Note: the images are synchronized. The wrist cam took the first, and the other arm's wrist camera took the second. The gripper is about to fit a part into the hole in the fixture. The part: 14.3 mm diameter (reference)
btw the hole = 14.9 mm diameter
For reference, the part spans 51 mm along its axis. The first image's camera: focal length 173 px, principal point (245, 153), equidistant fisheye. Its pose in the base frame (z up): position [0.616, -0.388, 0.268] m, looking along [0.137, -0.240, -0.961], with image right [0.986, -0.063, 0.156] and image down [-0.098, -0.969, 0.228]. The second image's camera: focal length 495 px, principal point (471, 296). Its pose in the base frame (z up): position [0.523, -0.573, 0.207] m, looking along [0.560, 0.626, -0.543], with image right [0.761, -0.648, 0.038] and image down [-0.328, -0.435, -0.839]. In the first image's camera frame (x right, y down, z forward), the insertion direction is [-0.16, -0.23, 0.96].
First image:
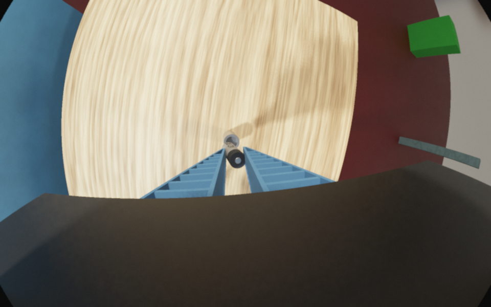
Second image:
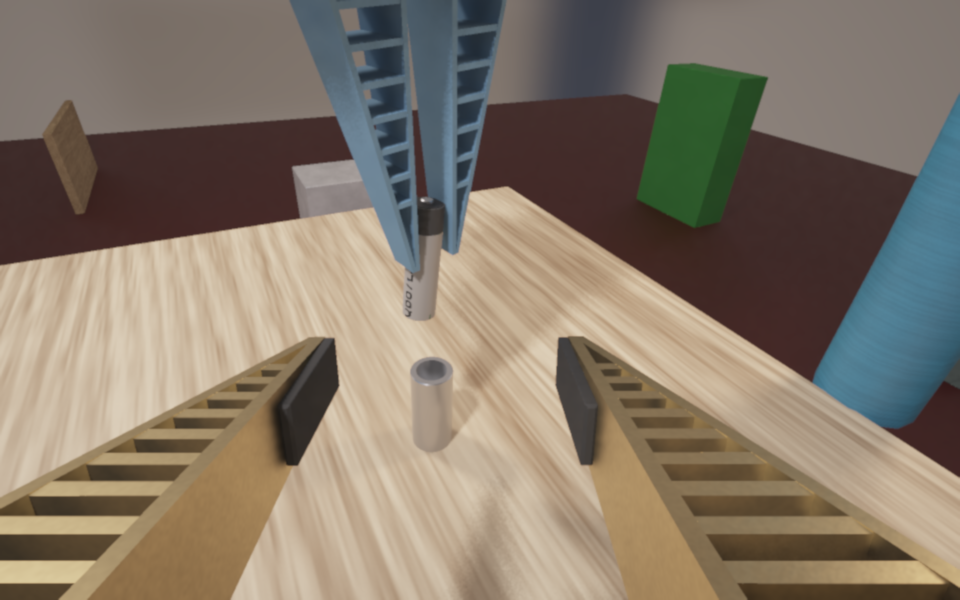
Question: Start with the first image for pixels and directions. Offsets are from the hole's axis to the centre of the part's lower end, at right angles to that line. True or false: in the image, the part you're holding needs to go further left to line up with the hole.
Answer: False
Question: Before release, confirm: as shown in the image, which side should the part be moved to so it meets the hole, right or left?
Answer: Right
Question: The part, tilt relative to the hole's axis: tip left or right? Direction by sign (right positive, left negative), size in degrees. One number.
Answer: -6
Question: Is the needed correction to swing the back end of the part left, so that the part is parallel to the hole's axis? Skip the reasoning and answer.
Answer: yes
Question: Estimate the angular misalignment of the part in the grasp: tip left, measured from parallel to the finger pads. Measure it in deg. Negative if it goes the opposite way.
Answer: 10
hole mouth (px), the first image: (231, 142)
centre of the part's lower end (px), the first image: (228, 148)
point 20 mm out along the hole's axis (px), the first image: (233, 144)
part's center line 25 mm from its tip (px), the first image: (232, 153)
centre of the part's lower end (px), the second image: (418, 312)
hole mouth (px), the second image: (431, 370)
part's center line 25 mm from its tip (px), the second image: (422, 260)
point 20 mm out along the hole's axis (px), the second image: (431, 337)
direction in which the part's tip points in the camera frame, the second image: [-0.11, 0.87, 0.48]
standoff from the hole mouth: 36.6 mm
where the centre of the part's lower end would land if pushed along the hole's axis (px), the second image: (420, 376)
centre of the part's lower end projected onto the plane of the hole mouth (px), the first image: (226, 142)
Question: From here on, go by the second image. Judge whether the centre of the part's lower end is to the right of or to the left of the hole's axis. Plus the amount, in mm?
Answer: 5.4 mm left
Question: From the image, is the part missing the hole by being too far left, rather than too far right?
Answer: Yes
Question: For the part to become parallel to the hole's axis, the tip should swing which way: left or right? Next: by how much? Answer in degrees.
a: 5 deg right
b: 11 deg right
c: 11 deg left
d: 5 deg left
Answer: a
